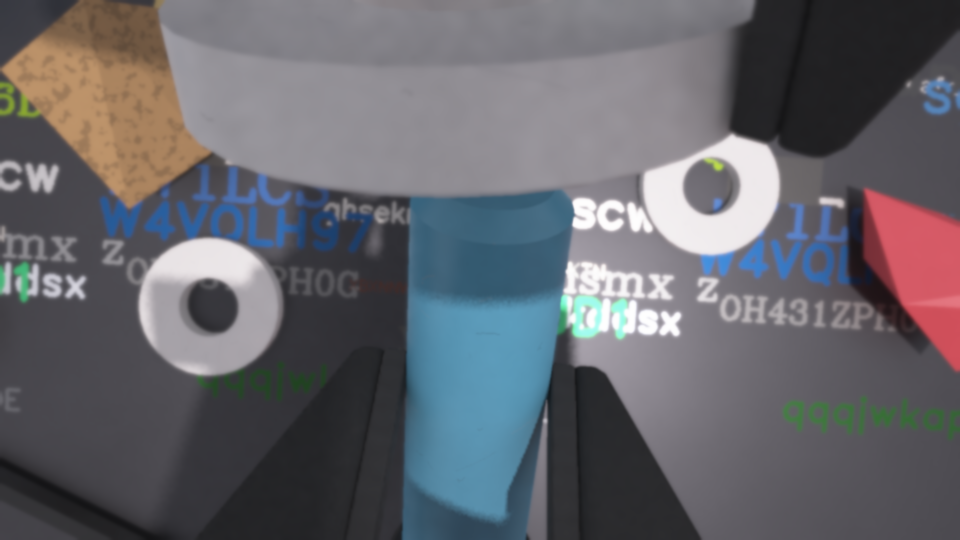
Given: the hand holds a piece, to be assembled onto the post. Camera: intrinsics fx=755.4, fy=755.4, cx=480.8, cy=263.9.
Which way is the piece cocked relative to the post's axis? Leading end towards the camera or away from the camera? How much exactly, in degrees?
1° towards
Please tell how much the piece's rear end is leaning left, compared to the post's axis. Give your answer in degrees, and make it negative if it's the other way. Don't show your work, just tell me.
6
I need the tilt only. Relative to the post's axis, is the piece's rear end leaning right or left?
Left
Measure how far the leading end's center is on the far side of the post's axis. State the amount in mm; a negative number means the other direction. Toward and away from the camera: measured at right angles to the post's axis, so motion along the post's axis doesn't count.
-8.2
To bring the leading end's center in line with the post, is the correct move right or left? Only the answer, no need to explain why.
Right
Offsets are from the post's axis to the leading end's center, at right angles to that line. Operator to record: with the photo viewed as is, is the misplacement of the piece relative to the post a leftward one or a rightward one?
Leftward
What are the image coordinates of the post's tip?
x=494, y=181
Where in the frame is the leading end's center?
x=471, y=79
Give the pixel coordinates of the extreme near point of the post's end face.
x=493, y=209
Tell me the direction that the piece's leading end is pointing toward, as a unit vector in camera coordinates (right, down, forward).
[0.03, 0.86, 0.51]
